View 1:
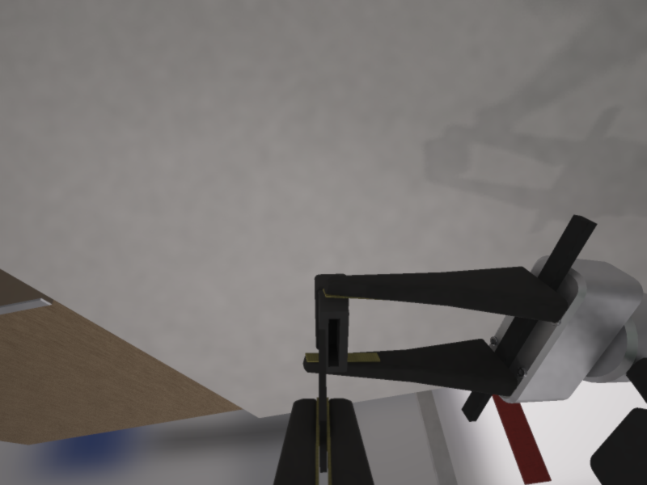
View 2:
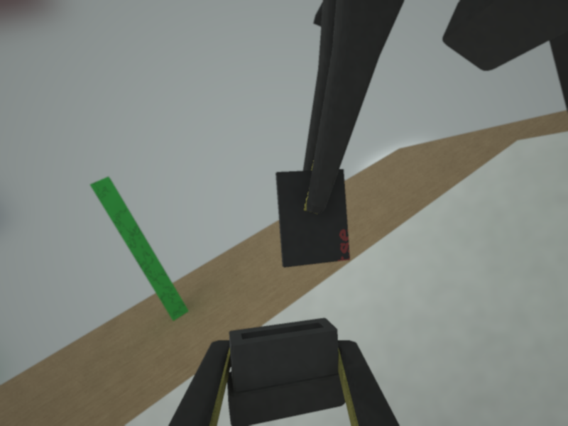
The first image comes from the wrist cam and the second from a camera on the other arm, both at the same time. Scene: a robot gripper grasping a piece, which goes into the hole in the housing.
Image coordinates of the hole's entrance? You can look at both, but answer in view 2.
[282, 330]

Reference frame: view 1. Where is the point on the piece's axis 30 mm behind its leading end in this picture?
[323, 441]

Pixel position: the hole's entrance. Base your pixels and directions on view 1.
[333, 343]

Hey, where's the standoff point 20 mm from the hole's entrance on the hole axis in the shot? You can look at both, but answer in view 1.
[337, 384]

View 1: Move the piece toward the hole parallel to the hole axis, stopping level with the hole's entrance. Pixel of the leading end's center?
[320, 316]

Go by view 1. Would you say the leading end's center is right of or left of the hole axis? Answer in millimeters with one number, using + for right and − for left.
-5

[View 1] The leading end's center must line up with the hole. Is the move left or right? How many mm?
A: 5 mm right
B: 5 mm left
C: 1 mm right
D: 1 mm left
A

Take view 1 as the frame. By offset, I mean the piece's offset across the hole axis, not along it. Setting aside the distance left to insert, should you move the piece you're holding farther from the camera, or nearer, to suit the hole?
Farther

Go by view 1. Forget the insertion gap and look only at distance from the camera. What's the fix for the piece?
Move it away from the camera.

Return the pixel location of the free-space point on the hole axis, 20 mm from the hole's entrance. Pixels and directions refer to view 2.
[279, 268]

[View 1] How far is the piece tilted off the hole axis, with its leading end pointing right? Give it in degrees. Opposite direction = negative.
+2

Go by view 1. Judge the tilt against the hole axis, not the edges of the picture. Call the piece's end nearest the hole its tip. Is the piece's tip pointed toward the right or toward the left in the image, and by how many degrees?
Toward the right, 2°

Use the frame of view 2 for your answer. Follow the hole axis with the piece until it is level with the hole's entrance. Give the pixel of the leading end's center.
[319, 318]

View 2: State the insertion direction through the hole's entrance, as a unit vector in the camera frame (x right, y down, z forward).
[0.05, 1.00, 0.04]

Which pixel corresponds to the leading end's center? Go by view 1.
[322, 355]

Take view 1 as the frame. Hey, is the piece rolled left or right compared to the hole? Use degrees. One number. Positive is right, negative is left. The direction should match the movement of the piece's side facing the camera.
0

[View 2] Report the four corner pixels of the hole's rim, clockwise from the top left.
[240, 333], [319, 322], [323, 327], [242, 339]

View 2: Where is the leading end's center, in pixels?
[316, 263]

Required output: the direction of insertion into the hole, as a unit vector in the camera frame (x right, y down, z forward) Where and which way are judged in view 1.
[-0.04, -0.49, 0.87]
